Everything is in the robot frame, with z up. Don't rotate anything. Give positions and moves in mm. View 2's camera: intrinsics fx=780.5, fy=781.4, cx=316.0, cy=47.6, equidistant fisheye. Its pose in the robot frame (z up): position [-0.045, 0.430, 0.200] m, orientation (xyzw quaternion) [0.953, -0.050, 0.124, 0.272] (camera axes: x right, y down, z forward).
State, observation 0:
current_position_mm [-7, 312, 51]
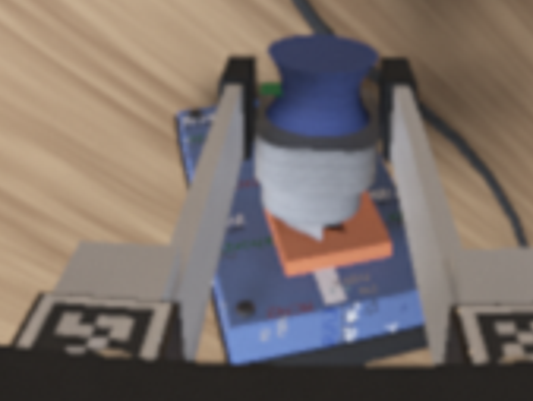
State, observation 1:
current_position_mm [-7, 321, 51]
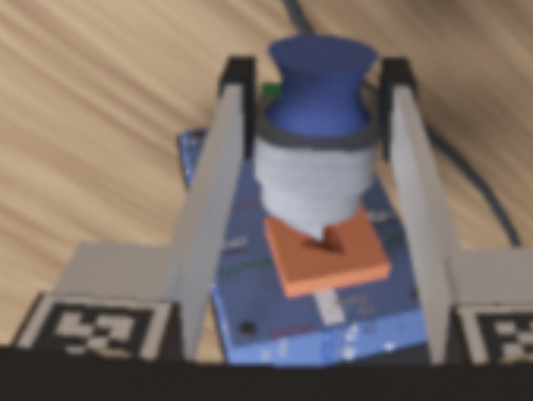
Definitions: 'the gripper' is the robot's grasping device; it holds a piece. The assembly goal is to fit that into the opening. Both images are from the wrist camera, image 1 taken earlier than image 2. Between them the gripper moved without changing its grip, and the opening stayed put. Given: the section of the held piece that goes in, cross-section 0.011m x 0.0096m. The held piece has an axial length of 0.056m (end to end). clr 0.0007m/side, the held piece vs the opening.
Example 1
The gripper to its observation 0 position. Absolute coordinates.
[-7, 312, 51]
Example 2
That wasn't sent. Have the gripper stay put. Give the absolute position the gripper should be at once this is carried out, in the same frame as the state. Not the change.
[-7, 321, 51]
